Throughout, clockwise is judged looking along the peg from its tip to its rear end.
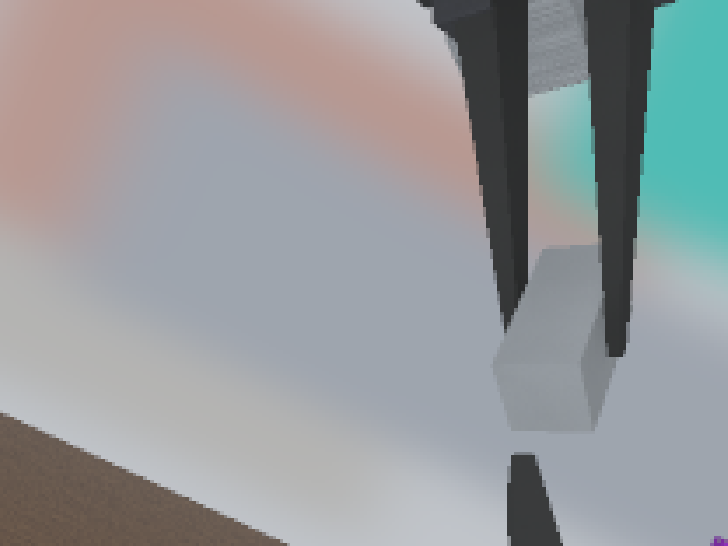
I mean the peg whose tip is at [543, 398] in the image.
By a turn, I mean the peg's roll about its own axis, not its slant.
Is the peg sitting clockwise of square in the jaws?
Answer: yes

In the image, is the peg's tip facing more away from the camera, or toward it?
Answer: toward

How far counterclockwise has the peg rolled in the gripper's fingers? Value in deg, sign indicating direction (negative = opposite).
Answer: -5
